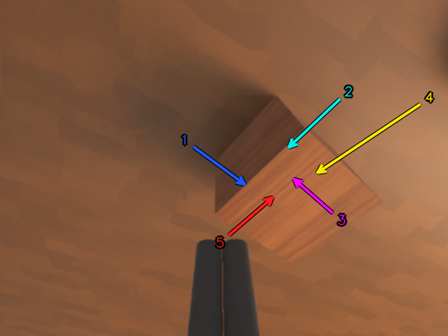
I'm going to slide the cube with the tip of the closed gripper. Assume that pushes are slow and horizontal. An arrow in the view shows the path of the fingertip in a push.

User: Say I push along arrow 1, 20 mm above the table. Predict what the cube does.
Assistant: It slides, and turns counterclockwise by about 30° (seen from above).
